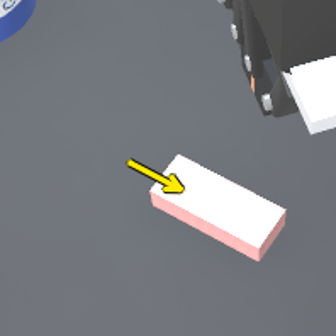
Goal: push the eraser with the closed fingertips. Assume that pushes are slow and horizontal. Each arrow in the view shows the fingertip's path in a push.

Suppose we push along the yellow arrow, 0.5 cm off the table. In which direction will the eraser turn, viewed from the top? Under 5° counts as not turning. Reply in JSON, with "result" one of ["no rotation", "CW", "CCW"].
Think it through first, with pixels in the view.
The push goes from [130, 162] to [180, 189].
In the view, it goes mostly right.
The center of mass is at [217, 207].
The push's line passes through the center of mass.
Pushing right, through the center of mass, slides it with almost no turn.
Answer: {"result": "no rotation"}
